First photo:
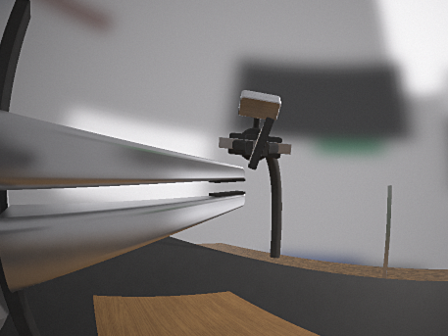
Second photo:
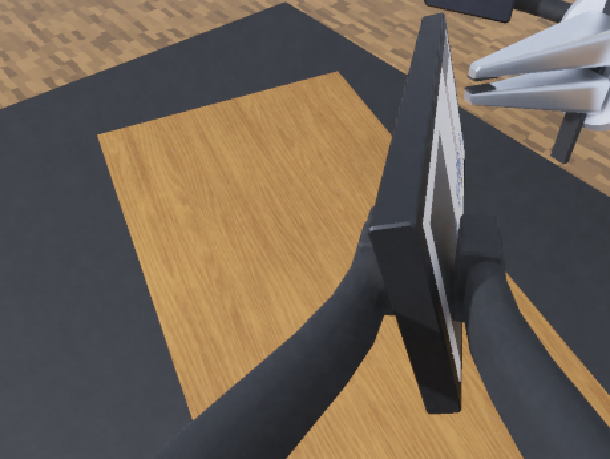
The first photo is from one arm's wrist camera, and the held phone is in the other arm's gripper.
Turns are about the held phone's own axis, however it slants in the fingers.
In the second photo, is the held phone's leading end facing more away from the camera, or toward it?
Away
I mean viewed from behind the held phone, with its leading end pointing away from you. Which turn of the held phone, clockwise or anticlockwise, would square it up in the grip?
Clockwise
